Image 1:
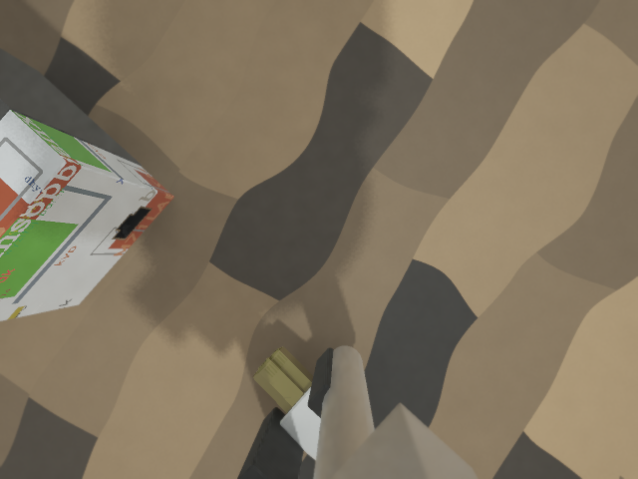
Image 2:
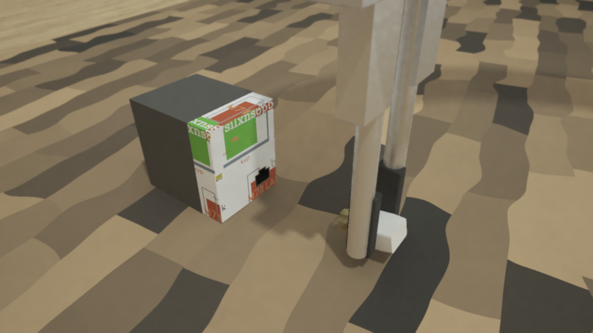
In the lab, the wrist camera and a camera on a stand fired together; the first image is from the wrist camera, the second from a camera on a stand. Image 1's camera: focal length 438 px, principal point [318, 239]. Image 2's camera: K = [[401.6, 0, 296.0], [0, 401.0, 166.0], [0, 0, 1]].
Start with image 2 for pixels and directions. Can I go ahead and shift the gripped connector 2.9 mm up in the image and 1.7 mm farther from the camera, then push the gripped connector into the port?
No. Swing the gripped connector's back end 8 degrees down in the image and 7 degrees farther from the camera, pivoting on its leading end. Then make that move, and slide it straight in.
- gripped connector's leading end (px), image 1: [268, 361]
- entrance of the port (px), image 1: [132, 223]
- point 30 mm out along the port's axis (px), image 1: [202, 287]
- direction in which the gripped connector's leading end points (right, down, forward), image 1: [-0.73, -0.65, 0.23]
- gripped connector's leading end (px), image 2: [342, 219]
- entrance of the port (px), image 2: [262, 176]
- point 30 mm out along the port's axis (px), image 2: [301, 194]
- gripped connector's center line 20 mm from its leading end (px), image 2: [376, 228]
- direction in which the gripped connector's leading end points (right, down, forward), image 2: [-0.78, -0.17, 0.60]
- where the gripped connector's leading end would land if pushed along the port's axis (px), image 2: [259, 180]
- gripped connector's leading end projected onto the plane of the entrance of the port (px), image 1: [126, 231]
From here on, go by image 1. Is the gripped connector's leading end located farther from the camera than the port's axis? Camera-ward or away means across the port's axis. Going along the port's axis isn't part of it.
yes
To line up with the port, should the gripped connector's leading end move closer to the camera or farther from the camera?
closer
